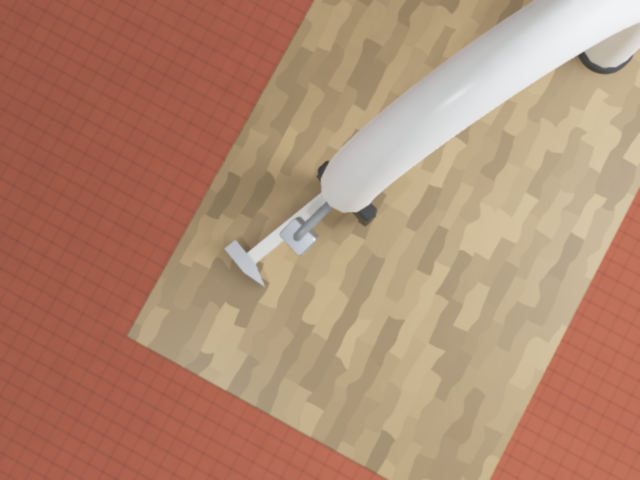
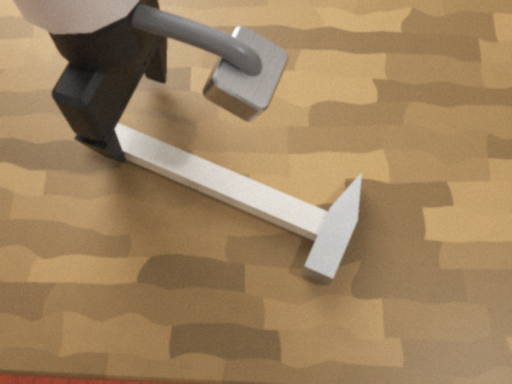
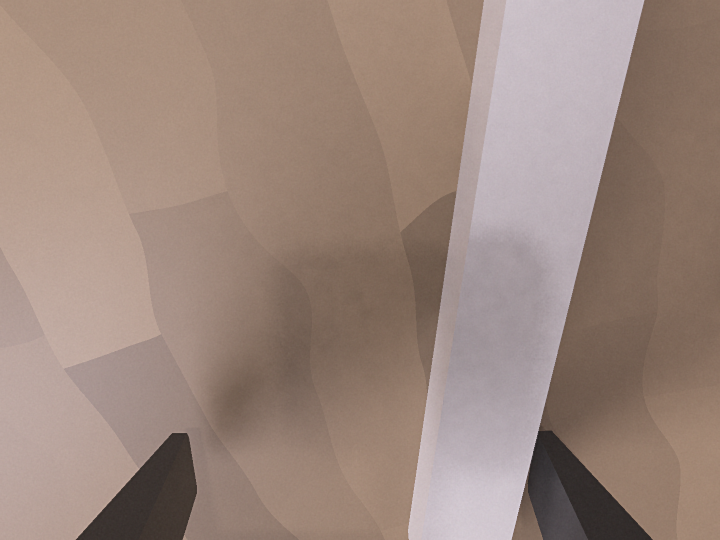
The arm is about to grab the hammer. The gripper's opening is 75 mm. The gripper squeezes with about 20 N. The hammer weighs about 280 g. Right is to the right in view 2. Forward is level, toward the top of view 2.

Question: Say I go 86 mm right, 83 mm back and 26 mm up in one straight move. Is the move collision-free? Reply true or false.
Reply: true
